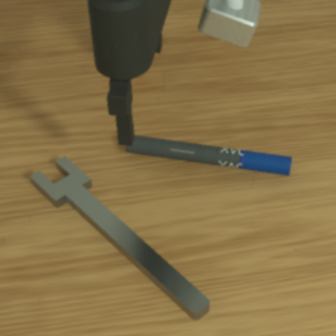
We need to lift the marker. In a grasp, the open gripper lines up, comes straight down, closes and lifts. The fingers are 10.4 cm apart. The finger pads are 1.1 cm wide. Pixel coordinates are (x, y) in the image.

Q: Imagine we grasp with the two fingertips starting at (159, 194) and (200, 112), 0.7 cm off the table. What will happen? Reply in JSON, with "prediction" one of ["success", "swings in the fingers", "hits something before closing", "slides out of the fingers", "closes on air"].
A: {"prediction": "success"}
